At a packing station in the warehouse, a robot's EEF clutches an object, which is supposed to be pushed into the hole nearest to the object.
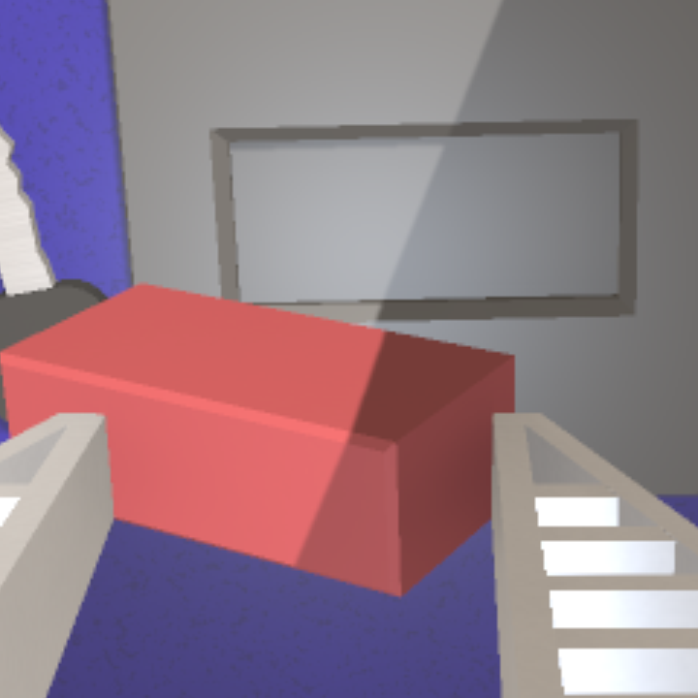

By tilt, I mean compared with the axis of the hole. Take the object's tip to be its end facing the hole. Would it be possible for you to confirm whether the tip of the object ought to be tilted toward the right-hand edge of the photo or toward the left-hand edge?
It ought to be tilted toward the left-hand edge.
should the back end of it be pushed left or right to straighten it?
right
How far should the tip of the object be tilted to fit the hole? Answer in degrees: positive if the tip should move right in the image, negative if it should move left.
-30°
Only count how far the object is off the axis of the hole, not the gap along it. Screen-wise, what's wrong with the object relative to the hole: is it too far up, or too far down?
It's too far down on the screen.
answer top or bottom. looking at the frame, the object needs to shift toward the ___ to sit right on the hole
top
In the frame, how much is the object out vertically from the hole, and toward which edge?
1.5 mm, toward the bottom edge
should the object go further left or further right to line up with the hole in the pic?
further right
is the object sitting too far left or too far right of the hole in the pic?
too far left
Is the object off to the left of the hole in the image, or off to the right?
It's off to the left.
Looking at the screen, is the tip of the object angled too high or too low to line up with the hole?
Too high
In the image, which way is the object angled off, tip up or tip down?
Tip up
